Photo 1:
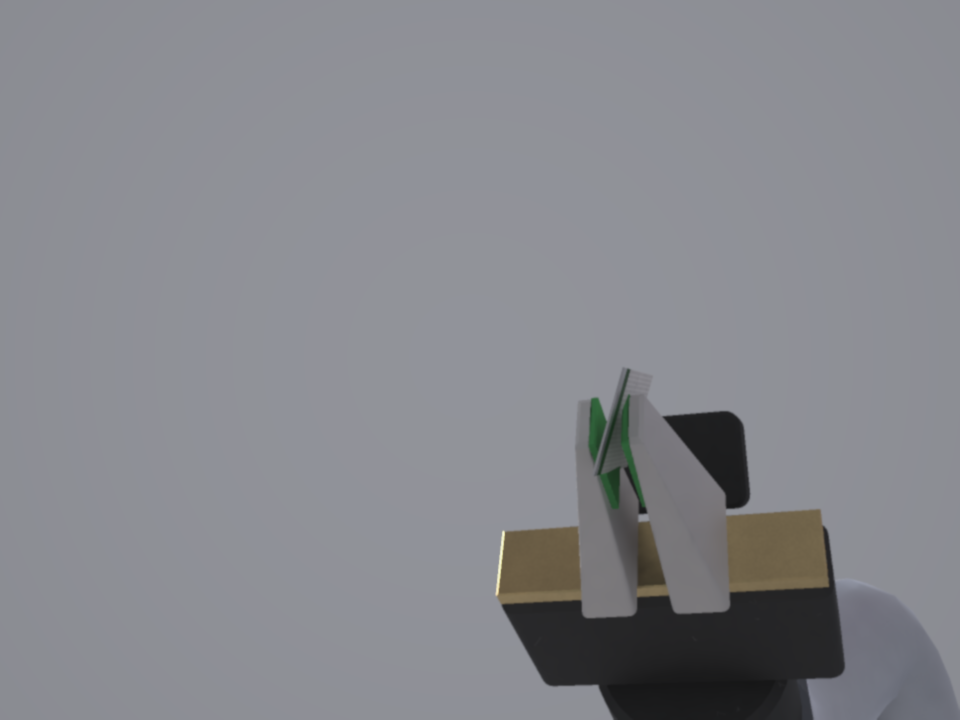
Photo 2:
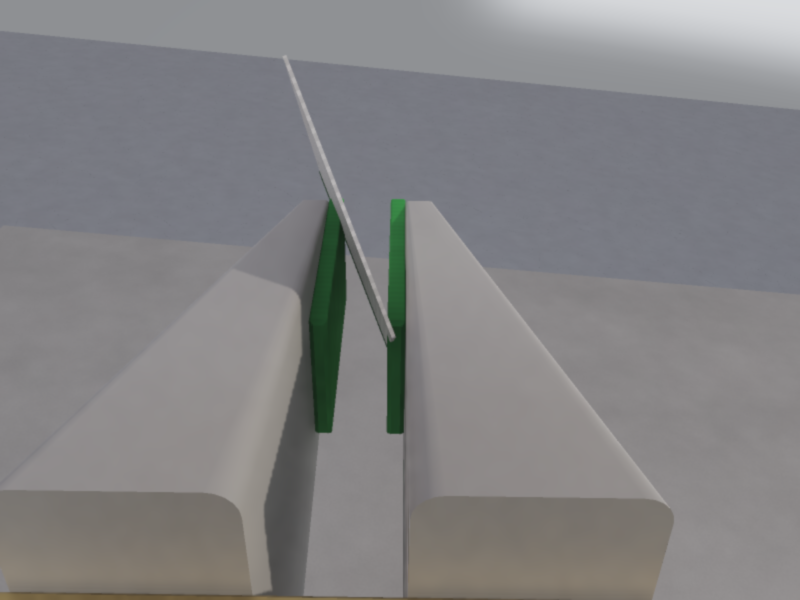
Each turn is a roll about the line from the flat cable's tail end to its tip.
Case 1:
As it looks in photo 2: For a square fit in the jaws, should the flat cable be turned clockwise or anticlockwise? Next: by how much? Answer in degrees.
Clockwise, 22.0°
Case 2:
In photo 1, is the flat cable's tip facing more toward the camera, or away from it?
Toward
